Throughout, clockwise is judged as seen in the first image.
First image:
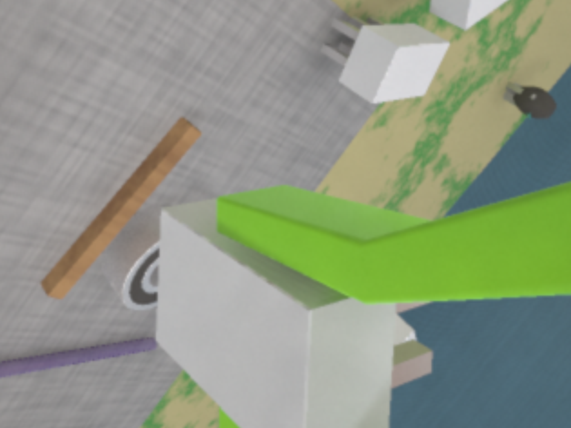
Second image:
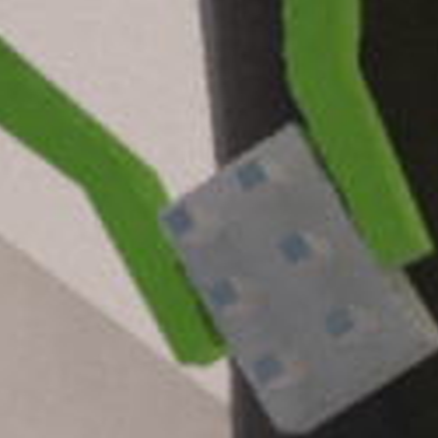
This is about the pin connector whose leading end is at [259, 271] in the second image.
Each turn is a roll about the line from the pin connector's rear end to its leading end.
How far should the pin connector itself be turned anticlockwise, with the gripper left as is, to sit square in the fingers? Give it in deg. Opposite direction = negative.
5
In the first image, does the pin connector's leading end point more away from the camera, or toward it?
away
